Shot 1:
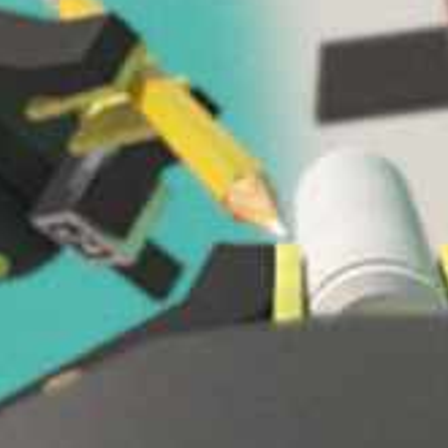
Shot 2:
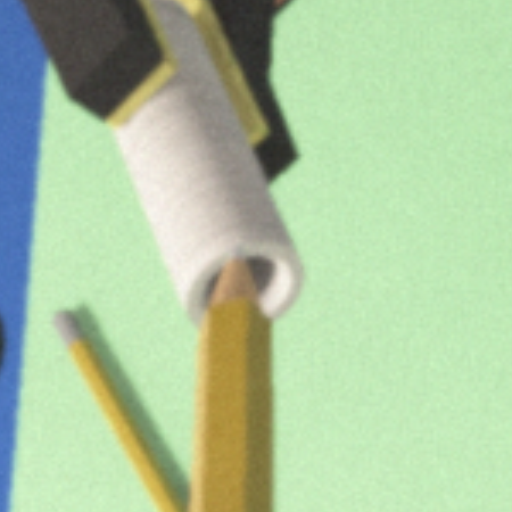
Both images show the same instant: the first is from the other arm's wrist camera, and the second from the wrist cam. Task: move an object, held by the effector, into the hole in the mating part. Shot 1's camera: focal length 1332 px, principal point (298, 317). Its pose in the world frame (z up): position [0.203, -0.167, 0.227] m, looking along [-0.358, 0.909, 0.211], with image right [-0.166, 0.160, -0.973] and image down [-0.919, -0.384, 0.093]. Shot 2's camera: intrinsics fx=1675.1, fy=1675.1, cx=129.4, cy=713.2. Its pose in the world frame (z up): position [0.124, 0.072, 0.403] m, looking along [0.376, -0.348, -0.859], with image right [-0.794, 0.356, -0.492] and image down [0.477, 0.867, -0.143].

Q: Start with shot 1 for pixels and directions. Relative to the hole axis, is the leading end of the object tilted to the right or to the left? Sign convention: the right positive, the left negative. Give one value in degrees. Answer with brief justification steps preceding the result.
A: Leading end at (287, 237)
50 mm back along its center line: (168, 109)
If it were straight, that would be at (285, 137)
The difference has a component of 110.6 px to the left
At about 6.68 px/mm, that's 110.6 / 6.68 = 16.6 mm
Its rear end leans asin(16.6 / 50) = 19° that way, so its leading end points to the right
So: 19
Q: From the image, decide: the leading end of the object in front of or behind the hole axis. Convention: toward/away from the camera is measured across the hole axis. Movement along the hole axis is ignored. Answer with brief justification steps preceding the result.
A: Shot 1: leading end at (287, 237), hole at (354, 206)
Shot 2: leading end at (236, 248), hole at (245, 291)
Let g be the gap along the axis, d the offset away from shot 1's camera, and s the offset to the right in shot 1
s ≈ -8.0 mm
In shot 1 it looks -2.2 mm out along the axis: 0.29 g - 0.95 d - 0.09 s = -2.2
In shot 2 it looks -4.2 mm out along the axis: 0.75 g - 0.21 d + 0.63 s = -4.2
Solving: g = 2.2 mm, d = 3.7 mm
So: behind
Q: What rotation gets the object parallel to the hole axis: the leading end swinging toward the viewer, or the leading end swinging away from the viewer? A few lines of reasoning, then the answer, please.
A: Leading end at (287, 237)
50 mm back along its center line: (168, 109)
If it were straight, that would be at (285, 137)
The difference has a component of 44.4 px toward the viewer
At about 6.61 px/mm, that's 44.4 / 6.61 = 6.7 mm
Its rear end leans asin(6.7 / 50) = 8° that way, so its leading end points away from the viewer
So: toward
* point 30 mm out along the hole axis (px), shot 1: (342, 143)
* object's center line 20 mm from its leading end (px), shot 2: (234, 372)
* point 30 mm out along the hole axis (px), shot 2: (338, 511)
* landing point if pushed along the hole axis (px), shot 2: (230, 233)
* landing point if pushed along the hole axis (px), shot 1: (287, 243)
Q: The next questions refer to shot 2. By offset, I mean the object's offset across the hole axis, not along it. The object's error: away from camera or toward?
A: Toward the camera.
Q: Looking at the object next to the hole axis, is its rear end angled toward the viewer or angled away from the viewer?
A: toward
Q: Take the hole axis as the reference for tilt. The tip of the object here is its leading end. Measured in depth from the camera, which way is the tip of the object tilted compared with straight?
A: Away from the camera
